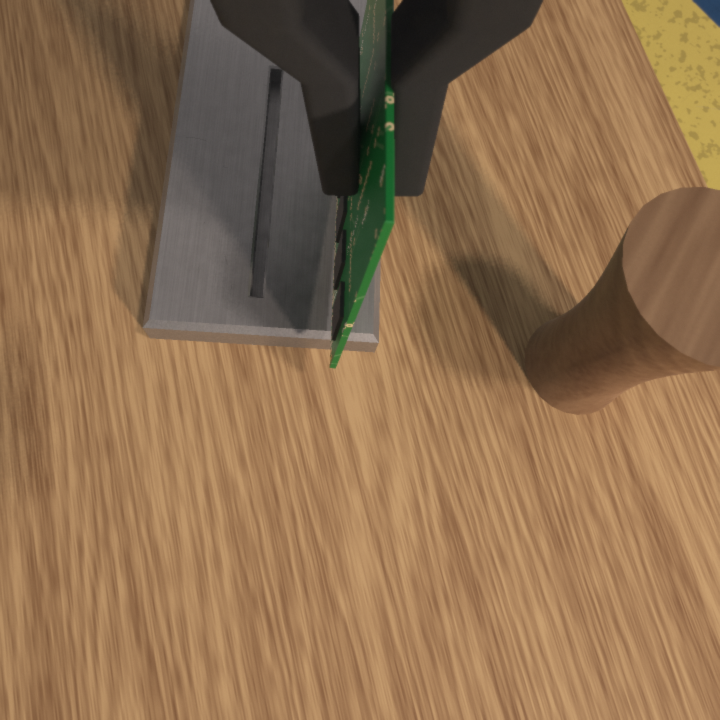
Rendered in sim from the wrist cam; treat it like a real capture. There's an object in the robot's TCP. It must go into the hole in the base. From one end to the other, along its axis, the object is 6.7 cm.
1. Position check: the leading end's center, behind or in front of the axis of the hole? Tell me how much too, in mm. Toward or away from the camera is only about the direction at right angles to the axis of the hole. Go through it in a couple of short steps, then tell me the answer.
Leading end at (337,243), hole at (266,174)
Gap along the axis ≈ 3.2 mm
Pushed straight in, it lands at (336,248)
Its miss has a component of 70.8 px toward the viewer
Scale that way ≈ 3.05 px/mm
Offset = 70.8 / 3.05 = 23.2 mm
Answer: In front, 23.2 mm
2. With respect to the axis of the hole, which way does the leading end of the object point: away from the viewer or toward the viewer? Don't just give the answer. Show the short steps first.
Leading end at (337,243)
50 mm back along its center line: (372,112)
If it were straight, that would be at (354,126)
The difference has a component of 15.9 px away from the viewer
At about 4.12 px/mm, that's 15.9 / 4.12 = 3.9 mm
Its top leans asin(3.9 / 50) = 4° that way, so its leading end points toward the viewer
Answer: Toward
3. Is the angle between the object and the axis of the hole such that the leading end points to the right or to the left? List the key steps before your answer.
Leading end at (337,243)
50 mm back along its center line: (372,112)
If it were straight, that would be at (354,126)
The difference has a component of 17.8 px to the right
At about 4.88 px/mm, that's 17.8 / 4.88 = 3.6 mm
Its top leans asin(3.6 / 50) = 4° that way, so its leading end points to the left
Answer: Left
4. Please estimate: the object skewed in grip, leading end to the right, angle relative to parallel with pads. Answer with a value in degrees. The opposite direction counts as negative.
-11
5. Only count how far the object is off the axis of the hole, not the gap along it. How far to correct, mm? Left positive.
20.7 mm
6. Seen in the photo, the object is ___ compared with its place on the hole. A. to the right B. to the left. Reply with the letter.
A
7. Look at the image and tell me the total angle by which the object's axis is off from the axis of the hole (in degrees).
6 degrees
